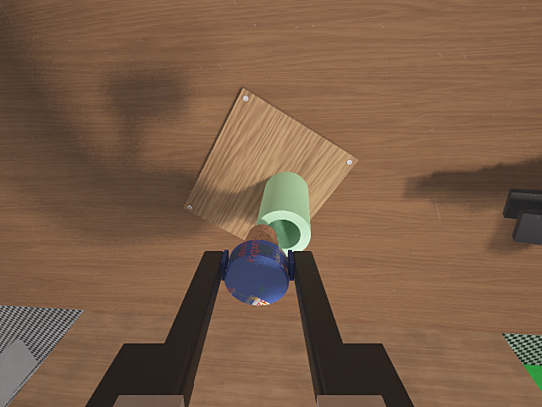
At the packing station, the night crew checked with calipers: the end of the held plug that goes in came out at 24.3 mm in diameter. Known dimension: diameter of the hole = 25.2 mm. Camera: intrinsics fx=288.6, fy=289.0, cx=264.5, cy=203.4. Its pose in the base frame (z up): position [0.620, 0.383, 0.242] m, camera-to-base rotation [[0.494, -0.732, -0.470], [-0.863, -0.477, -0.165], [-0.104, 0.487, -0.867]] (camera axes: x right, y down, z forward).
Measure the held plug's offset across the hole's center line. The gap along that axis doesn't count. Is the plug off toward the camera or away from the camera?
toward the camera
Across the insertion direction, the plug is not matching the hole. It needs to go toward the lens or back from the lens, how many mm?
Back from the lens, 6 mm.
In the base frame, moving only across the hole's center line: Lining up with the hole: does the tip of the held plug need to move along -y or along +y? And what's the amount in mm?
14 mm -y
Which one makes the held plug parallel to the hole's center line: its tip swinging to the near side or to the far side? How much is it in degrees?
2° to the near side
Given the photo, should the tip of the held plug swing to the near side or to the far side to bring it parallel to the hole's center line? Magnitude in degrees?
2° to the near side
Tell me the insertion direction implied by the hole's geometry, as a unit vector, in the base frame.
[0.00, 0.00, -1.00]
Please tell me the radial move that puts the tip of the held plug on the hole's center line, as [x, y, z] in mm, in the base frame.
[0.4, -14.4, 0.0]
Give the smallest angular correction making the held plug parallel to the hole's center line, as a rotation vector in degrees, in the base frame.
[-1, -3, 0]
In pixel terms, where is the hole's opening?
(282, 234)
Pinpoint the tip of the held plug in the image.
(262, 236)
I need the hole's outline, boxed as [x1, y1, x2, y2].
[264, 219, 300, 249]
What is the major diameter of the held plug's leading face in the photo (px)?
28
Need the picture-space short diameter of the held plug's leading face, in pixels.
24
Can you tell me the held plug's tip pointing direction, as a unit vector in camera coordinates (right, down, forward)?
[0.06, -0.46, 0.89]
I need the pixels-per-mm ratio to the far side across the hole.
1.2
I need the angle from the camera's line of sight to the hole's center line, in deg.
35
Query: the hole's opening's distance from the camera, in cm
20.3 cm
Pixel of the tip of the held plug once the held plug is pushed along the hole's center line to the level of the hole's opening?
(264, 225)
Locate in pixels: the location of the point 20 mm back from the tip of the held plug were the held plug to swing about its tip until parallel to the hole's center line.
(258, 256)
